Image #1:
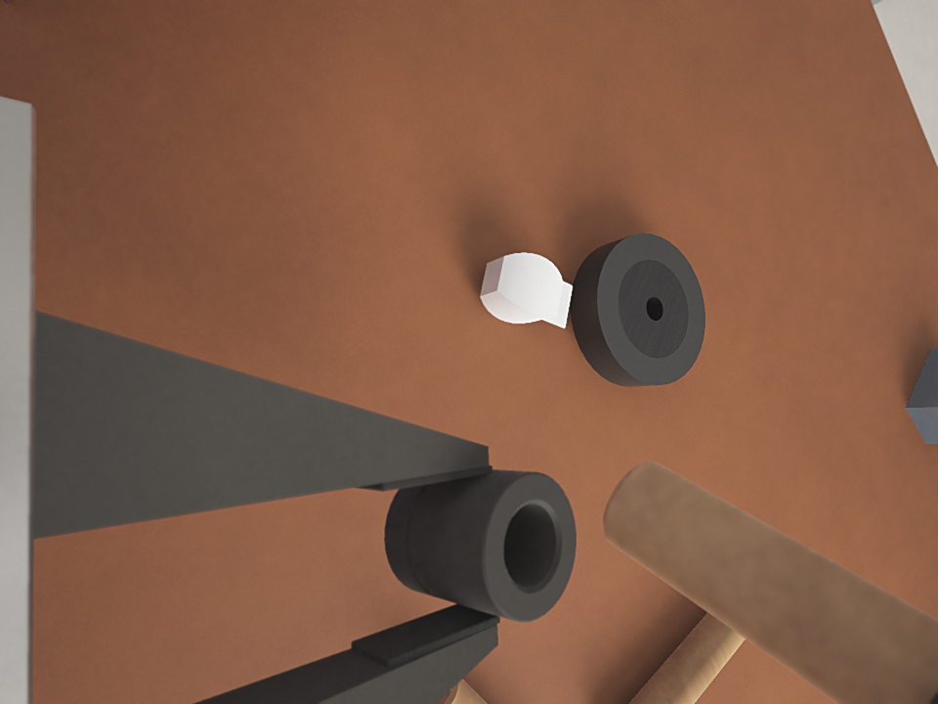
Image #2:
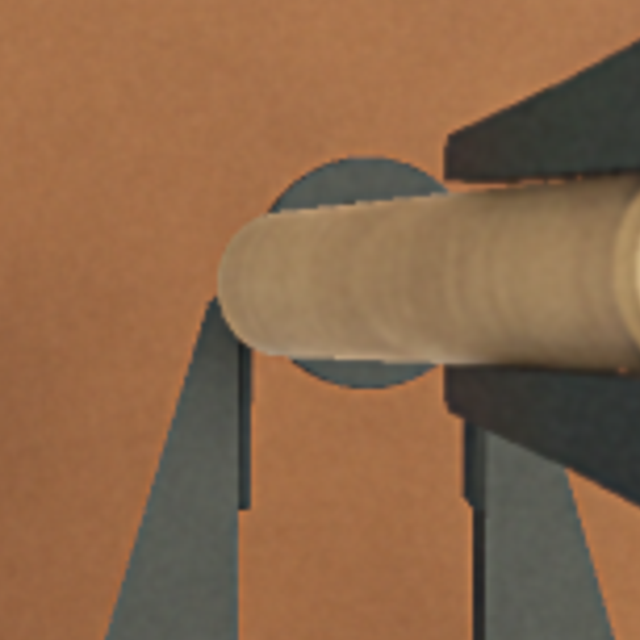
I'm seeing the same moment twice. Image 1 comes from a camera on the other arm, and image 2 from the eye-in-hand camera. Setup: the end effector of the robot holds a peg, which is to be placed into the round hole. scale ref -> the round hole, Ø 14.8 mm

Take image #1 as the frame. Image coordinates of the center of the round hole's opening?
(534, 545)
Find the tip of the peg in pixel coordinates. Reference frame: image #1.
(627, 498)
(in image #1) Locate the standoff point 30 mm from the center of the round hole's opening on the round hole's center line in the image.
(691, 573)
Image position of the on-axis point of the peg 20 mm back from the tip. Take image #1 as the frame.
(749, 575)
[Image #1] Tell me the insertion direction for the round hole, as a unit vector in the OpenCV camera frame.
[-0.70, 0.09, 0.71]
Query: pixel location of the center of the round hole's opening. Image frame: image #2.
(367, 272)
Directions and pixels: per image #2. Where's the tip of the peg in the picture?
(277, 284)
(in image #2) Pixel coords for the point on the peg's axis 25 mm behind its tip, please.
(405, 280)
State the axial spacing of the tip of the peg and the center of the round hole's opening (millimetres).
21.1
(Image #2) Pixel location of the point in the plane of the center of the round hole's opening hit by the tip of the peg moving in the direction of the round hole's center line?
(276, 284)
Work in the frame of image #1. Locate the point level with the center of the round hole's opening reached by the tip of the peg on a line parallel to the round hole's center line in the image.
(526, 489)
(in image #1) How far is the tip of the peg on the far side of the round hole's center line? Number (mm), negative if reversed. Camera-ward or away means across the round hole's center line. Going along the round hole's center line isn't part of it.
-3.9
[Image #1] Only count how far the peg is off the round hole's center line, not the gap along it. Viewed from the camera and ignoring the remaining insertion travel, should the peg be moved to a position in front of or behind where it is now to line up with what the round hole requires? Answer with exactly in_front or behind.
behind
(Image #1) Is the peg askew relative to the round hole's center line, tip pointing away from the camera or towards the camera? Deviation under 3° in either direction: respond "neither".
Towards
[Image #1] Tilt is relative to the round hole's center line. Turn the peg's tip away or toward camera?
away
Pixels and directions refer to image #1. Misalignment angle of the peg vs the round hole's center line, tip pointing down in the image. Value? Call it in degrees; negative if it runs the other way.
-25
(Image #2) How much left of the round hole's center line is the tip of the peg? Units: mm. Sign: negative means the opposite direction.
+10.3
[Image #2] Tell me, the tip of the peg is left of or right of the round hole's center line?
Left
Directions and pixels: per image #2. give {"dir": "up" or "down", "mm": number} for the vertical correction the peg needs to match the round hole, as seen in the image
{"dir": "up", "mm": 1.4}
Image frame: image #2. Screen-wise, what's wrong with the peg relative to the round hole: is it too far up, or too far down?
It's too far down on the screen.
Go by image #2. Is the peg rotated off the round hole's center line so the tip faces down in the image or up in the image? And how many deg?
1° down
